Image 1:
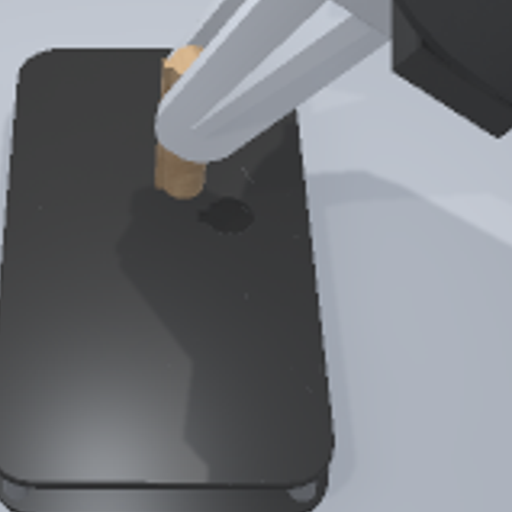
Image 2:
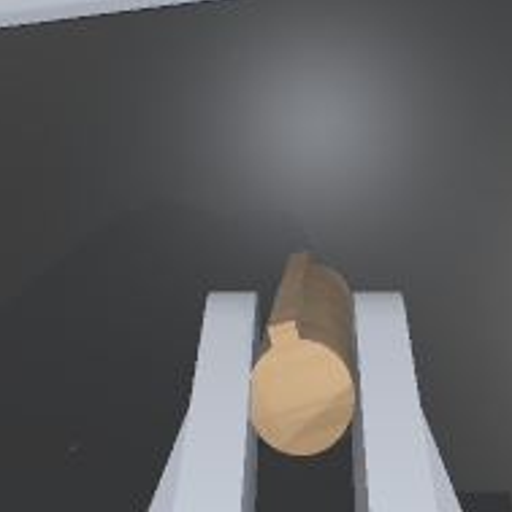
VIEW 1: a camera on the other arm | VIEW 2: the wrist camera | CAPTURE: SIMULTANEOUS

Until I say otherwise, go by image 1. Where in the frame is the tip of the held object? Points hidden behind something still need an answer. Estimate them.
(182, 182)

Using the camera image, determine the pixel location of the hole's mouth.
(229, 215)

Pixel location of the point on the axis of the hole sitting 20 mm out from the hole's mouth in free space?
(234, 149)

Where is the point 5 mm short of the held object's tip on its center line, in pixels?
(184, 166)

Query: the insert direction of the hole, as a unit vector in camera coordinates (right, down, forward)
[0.02, 0.71, 0.71]

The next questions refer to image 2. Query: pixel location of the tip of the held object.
(313, 303)

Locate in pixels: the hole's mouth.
(256, 399)

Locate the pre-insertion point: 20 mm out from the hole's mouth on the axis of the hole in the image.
(245, 452)

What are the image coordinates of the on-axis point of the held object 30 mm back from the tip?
(303, 376)

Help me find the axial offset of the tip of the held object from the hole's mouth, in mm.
1.5 mm

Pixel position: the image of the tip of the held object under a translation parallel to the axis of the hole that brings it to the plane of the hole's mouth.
(313, 301)

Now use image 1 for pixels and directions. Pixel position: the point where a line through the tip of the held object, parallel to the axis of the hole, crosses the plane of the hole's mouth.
(182, 187)

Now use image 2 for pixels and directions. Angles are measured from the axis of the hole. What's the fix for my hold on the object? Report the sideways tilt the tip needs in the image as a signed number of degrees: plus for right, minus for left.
-2°

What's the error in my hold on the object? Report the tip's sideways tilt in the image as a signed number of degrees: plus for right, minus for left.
2°

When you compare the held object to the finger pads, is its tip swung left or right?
right

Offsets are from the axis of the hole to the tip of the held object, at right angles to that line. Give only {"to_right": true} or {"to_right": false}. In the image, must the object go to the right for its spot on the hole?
{"to_right": false}

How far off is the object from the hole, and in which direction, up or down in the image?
10.7 mm up

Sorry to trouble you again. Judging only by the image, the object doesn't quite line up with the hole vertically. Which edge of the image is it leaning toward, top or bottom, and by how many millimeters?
Top, 10.7 mm

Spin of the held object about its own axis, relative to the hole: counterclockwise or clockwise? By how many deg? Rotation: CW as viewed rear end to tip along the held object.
counterclockwise, 9°

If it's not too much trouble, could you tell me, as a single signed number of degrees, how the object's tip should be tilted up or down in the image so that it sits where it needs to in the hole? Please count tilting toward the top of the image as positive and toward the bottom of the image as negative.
-3°

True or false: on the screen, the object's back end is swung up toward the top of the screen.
False

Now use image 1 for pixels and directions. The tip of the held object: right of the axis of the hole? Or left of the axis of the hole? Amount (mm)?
left, 10.3 mm

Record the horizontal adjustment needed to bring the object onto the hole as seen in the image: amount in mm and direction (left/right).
10.3 mm right
